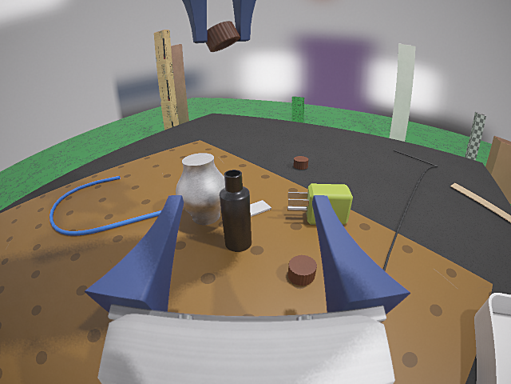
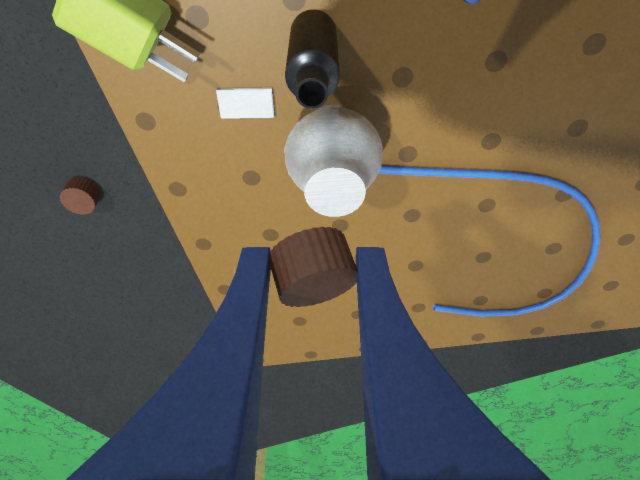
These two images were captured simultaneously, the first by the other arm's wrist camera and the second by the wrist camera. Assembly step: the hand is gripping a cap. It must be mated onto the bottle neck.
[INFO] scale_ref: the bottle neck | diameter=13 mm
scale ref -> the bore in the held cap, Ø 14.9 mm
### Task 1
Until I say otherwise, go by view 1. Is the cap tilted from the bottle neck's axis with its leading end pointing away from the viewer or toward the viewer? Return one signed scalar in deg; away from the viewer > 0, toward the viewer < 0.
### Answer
-11

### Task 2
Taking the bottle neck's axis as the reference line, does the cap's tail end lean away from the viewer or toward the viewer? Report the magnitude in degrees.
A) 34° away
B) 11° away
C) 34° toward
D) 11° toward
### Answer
B

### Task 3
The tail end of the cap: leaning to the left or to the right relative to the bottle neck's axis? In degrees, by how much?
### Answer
left, 23°
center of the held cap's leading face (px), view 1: (225, 44)
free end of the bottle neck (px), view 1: (232, 173)
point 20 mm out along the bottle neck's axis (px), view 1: (231, 147)
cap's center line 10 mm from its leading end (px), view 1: (218, 31)
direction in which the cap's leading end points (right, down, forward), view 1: [0.44, 0.84, 0.33]
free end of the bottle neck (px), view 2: (311, 94)
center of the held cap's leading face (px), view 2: (306, 248)
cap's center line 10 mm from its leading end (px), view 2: (318, 283)
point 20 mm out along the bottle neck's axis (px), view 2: (311, 118)
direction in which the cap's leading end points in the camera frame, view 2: [-0.29, -0.84, 0.45]
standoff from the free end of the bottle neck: 89 mm
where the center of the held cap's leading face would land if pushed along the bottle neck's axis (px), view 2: (311, 93)
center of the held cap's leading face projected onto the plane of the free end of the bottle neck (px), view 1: (233, 173)
